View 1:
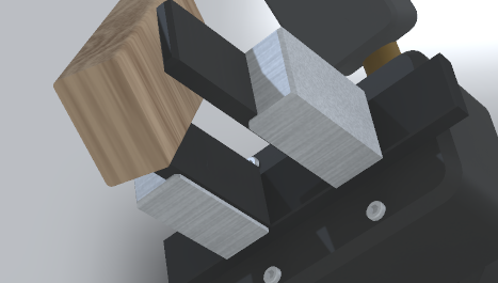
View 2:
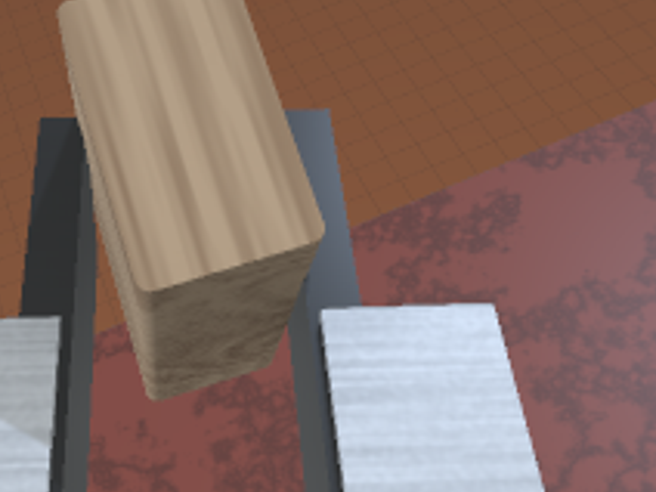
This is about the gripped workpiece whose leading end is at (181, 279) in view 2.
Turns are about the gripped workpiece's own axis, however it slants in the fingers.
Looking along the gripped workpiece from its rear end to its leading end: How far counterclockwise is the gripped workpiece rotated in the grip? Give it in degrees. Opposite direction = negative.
15

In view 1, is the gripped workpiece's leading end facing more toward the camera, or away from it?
toward

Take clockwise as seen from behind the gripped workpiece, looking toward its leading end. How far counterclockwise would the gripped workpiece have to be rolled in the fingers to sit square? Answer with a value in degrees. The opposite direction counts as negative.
-15
